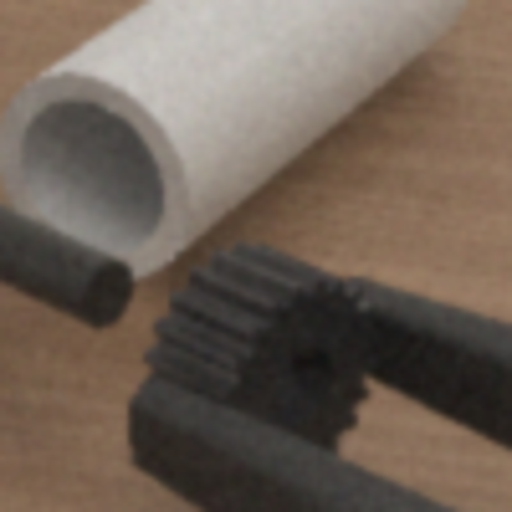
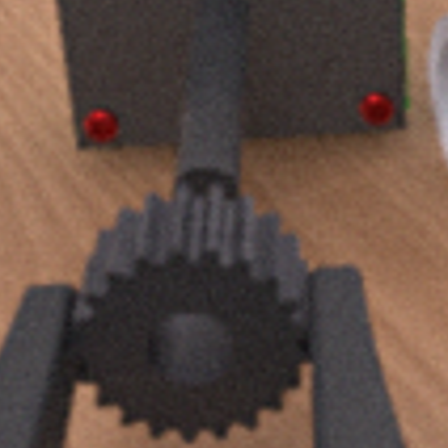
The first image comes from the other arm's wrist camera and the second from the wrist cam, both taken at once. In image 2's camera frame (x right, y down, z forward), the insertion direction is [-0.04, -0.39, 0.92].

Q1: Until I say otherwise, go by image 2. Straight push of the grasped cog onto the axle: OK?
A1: Yes. It's lined up and straight, so slide it straight on.

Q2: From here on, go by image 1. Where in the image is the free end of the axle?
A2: [108, 294]

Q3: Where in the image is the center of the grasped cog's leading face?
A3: [220, 348]

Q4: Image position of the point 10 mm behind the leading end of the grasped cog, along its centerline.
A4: [280, 377]

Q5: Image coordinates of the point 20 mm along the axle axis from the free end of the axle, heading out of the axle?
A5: [220, 348]

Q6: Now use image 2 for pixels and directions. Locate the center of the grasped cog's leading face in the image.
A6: [197, 280]

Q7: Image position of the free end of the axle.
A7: [205, 195]

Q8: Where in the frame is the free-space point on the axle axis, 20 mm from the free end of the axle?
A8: [197, 280]

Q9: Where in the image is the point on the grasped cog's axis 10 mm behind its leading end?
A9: [192, 329]

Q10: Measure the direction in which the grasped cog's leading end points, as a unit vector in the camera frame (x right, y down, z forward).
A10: [-0.04, -0.39, 0.92]

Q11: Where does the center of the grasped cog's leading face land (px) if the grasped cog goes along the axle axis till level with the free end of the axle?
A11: [205, 195]

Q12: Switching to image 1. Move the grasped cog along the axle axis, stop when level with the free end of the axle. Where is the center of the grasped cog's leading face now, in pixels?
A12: [107, 294]
